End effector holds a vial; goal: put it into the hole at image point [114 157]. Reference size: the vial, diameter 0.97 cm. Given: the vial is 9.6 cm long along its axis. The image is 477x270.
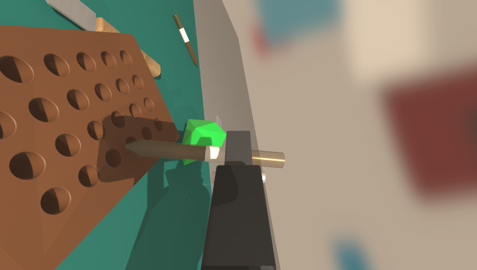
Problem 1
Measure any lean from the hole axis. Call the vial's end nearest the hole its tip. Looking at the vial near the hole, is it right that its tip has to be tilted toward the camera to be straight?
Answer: No

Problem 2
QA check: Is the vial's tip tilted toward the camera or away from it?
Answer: The tip is tilted 18° toward the camera.

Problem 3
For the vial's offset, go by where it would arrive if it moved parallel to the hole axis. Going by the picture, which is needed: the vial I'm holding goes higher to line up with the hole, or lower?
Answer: lower

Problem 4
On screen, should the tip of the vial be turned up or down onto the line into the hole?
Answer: down

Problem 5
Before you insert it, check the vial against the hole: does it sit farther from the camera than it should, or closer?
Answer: Farther
